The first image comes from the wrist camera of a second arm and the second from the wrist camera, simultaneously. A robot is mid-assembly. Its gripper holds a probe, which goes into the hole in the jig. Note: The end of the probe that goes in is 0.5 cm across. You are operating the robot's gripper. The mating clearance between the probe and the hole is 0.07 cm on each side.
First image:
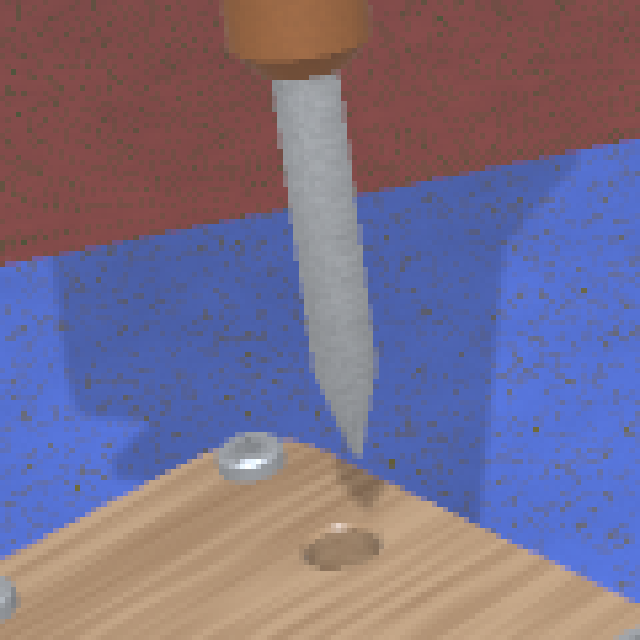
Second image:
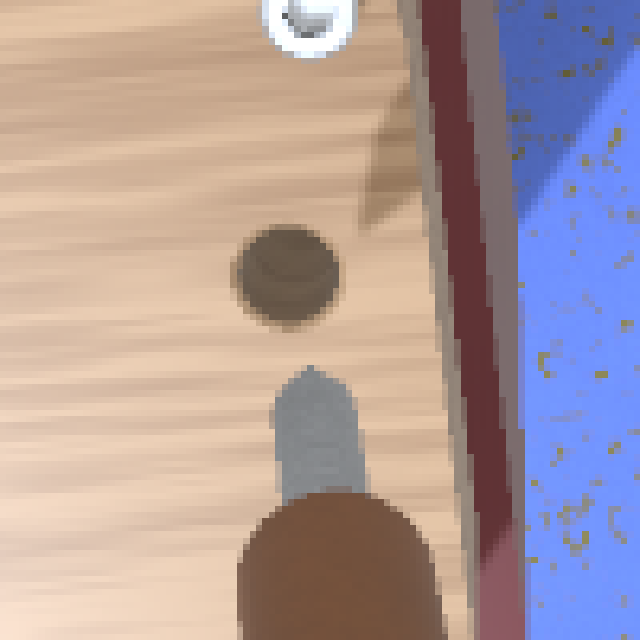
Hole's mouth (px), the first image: (341, 545)
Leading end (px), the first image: (356, 454)
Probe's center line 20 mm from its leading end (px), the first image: (324, 219)
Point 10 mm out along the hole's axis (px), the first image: (320, 443)
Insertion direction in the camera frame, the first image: [0.11, 0.82, 0.56]
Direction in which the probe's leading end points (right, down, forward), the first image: [0.07, 0.87, 0.48]
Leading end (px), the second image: (309, 371)
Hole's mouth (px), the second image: (288, 277)
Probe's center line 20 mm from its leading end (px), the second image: (324, 489)
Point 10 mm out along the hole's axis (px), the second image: (281, 335)
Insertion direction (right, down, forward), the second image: [0.02, -0.49, 0.87]
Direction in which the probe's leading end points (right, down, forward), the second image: [-0.06, -0.45, 0.89]
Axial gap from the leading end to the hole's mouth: 9 mm
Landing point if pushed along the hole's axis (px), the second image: (315, 316)
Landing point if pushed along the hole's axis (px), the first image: (375, 549)

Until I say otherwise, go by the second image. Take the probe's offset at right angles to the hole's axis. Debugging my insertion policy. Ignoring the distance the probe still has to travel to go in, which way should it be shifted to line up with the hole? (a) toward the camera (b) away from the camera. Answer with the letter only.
a

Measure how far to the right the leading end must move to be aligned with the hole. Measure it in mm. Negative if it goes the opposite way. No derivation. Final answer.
-2

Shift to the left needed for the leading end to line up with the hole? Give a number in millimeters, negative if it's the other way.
2

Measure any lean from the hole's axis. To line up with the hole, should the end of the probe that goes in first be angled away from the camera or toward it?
toward

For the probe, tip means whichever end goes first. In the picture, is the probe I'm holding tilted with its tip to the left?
Yes

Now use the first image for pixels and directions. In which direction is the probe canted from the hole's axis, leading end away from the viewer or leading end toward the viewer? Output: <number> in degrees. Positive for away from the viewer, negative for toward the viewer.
-5

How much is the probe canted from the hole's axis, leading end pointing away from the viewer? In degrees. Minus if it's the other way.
-5
